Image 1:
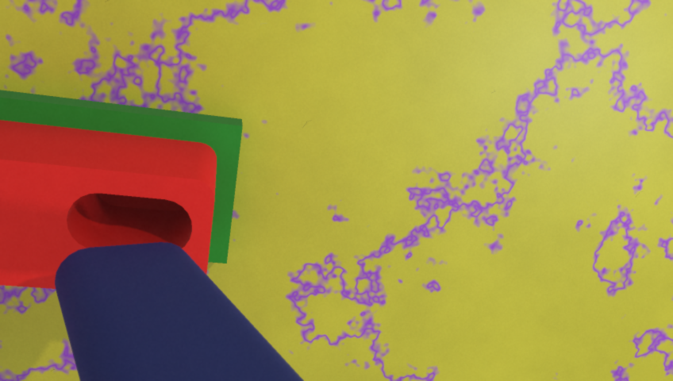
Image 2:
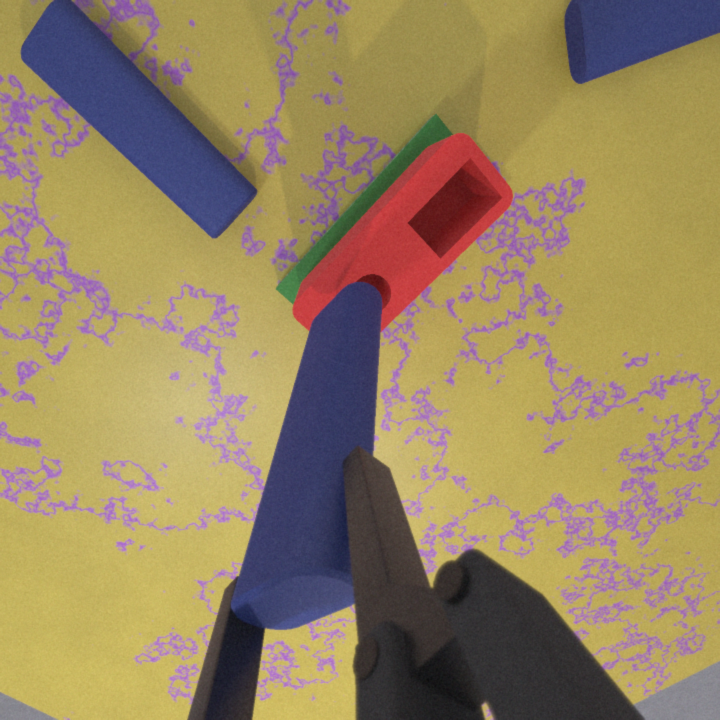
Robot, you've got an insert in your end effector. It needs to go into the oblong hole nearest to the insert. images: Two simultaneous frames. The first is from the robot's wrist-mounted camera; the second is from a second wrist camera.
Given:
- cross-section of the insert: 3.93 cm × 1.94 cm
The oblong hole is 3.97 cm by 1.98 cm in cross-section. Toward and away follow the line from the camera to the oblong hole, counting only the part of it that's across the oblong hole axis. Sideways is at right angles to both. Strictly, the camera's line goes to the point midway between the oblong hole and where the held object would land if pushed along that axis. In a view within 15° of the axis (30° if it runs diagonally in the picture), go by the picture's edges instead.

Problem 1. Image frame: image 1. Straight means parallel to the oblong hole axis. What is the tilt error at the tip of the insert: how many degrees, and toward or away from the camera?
11° away from the camera
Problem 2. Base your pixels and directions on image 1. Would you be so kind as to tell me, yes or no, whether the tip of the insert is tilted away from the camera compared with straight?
Yes
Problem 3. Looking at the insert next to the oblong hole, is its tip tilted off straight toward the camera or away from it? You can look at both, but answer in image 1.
Its tip is tilted off away from the camera.
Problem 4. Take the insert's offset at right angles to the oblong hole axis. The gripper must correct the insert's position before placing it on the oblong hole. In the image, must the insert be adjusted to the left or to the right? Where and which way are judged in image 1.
To the left
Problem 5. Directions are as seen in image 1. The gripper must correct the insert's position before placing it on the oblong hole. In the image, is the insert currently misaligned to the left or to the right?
To the right
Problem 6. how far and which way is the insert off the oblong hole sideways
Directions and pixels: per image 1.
3.9 mm right
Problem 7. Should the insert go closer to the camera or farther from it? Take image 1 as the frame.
Closer
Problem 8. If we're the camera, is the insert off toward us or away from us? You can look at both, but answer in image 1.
away from us
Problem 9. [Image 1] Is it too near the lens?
No
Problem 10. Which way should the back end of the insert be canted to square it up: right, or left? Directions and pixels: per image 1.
It should be canted left.
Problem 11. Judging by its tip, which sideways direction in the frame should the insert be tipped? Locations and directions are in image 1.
Right
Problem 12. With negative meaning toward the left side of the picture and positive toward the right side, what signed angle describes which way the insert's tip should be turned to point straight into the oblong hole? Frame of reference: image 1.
+15°
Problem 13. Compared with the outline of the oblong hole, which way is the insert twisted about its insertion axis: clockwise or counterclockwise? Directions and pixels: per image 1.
It's twisted counterclockwise.
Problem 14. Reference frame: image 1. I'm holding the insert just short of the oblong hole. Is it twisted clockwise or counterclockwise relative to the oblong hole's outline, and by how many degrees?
Counterclockwise, 4 degrees.
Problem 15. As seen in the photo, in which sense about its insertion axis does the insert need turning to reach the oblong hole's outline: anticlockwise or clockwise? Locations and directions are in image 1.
clockwise
